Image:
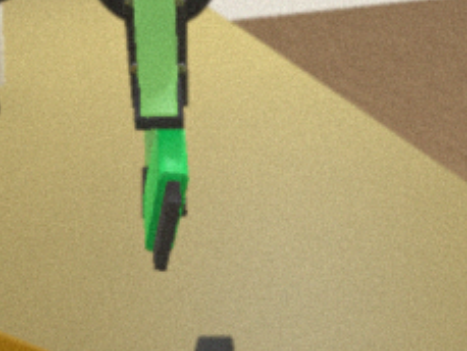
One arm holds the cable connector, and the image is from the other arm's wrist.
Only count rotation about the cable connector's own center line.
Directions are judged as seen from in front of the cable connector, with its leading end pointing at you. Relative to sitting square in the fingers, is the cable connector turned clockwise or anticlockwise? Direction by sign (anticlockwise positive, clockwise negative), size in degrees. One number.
-11
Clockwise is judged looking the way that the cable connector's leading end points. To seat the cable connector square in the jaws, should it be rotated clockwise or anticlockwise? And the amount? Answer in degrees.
clockwise, 11°
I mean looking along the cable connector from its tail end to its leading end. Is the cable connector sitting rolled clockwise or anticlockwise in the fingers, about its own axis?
anticlockwise
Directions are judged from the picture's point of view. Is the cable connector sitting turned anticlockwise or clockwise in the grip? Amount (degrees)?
clockwise, 11°
